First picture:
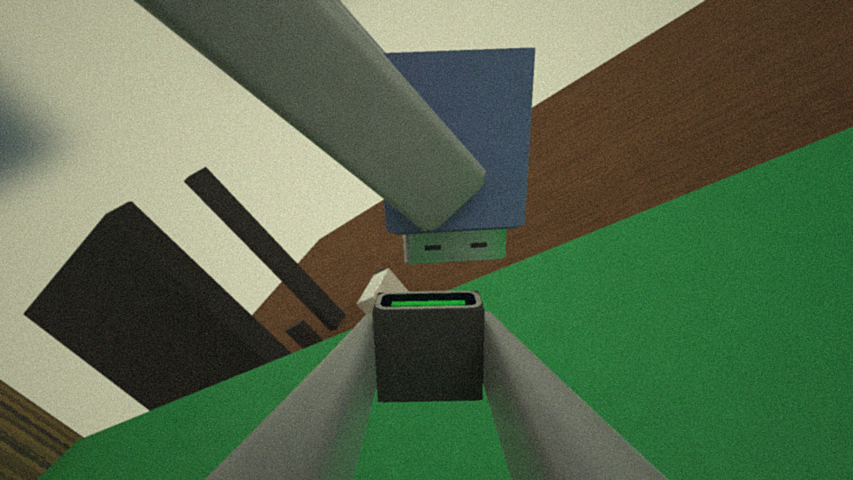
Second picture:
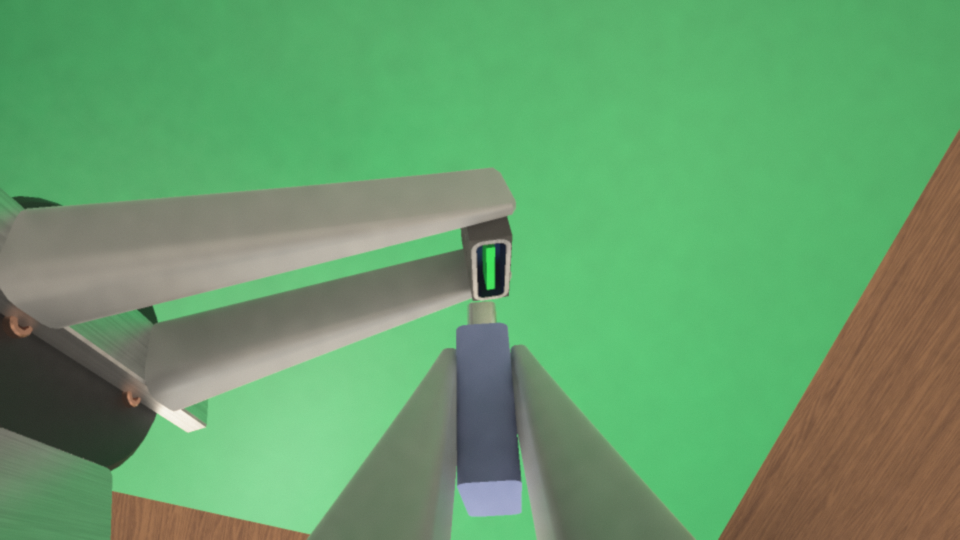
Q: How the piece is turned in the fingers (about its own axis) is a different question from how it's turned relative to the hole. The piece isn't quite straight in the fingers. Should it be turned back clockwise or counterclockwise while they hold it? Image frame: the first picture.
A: It should be turned back clockwise, 2 degrees.
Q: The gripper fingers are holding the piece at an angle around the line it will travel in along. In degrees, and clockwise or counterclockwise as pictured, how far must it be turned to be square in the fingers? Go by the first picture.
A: 2 degrees, clockwise
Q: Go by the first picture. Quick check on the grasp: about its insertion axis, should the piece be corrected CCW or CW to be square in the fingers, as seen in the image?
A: CW
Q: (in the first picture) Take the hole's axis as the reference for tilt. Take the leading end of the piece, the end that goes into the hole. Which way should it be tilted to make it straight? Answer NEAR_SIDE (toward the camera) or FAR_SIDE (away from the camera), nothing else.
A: NEAR_SIDE
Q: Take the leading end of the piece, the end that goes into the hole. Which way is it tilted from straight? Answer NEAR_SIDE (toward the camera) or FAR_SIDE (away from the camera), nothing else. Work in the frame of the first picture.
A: FAR_SIDE
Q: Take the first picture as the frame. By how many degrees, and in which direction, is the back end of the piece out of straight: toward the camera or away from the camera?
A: 7°, toward the camera
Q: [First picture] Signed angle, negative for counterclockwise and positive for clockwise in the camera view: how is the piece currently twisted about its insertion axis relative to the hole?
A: -3°
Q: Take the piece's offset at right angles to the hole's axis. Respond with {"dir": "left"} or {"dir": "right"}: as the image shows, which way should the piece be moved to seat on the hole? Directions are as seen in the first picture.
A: {"dir": "left"}
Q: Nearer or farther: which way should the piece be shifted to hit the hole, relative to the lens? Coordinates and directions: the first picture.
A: Farther
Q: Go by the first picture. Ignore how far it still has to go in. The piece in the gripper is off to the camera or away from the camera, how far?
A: To the camera, 3.7 mm.
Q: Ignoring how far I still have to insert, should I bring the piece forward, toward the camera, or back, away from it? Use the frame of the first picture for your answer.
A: I should bring it back.
